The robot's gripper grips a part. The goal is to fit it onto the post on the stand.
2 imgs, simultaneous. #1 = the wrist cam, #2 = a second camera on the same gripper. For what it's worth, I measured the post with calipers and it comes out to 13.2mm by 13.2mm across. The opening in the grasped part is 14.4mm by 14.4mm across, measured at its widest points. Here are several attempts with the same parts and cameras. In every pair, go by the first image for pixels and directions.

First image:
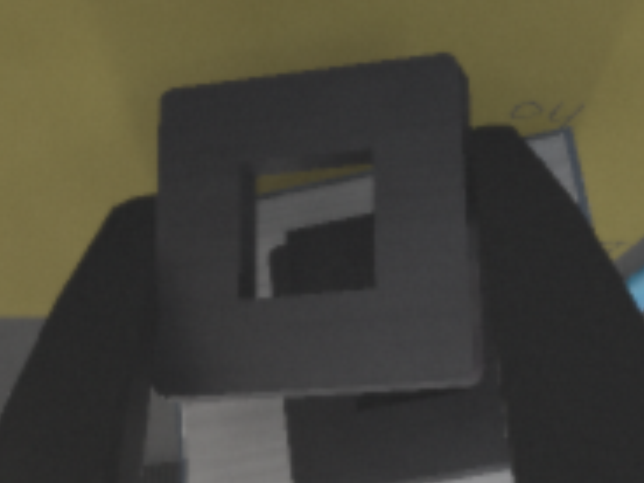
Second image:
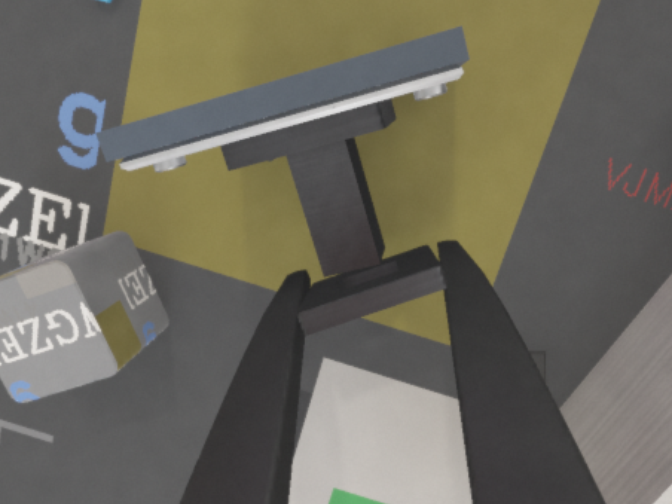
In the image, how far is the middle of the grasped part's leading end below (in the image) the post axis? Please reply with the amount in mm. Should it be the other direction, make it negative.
-3.0
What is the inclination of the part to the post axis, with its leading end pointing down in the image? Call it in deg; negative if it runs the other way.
-5.9
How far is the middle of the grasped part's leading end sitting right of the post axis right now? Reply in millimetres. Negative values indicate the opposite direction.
-1.9
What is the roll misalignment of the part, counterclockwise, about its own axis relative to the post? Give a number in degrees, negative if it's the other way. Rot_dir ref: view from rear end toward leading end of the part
-7.8
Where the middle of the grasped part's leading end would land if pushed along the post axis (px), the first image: (333, 250)

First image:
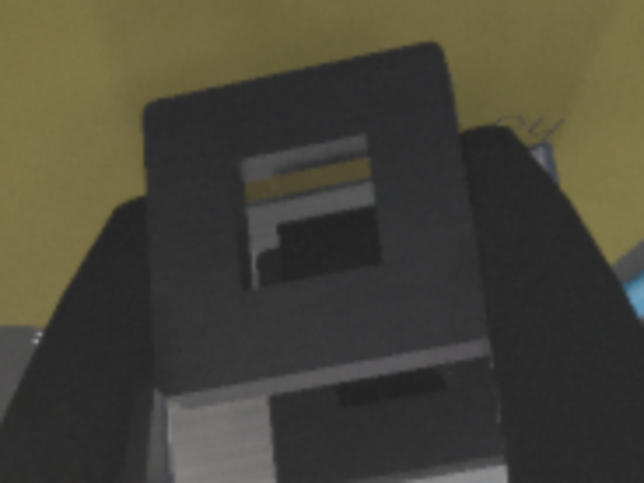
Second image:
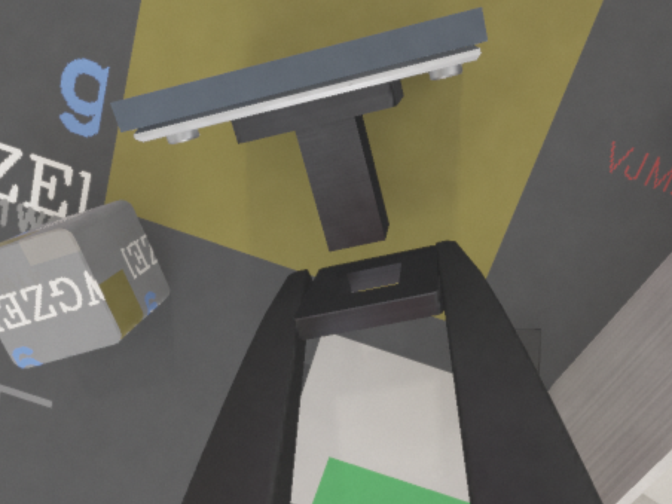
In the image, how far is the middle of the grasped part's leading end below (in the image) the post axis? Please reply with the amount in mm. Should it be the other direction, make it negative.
0.0
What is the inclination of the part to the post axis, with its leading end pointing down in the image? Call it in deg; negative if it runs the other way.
0.0
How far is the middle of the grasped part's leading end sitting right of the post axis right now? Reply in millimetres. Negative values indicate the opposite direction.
0.0
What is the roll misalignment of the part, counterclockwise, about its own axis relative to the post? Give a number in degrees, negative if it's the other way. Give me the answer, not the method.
0.0
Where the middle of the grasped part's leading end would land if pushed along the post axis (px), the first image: (339, 266)

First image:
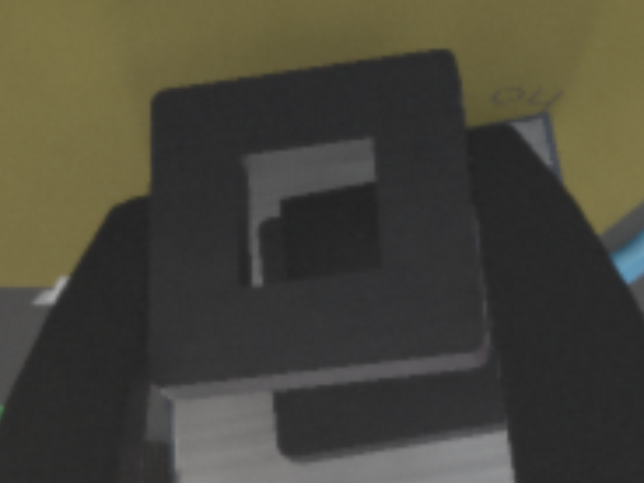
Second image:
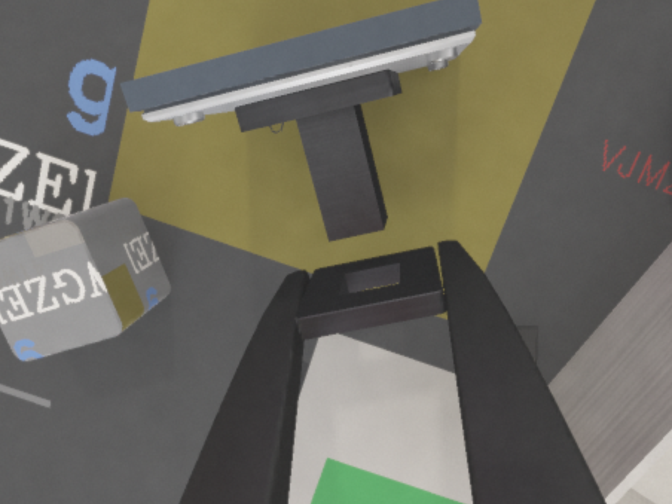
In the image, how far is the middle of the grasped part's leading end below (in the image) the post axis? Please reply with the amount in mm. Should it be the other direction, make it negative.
2.9
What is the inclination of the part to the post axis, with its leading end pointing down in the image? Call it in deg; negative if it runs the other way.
2.4
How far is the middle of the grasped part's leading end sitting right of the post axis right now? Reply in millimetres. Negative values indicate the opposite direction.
0.2
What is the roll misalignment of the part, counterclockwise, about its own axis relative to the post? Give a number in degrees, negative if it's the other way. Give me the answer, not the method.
-2.8
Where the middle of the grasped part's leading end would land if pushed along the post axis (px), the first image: (342, 266)
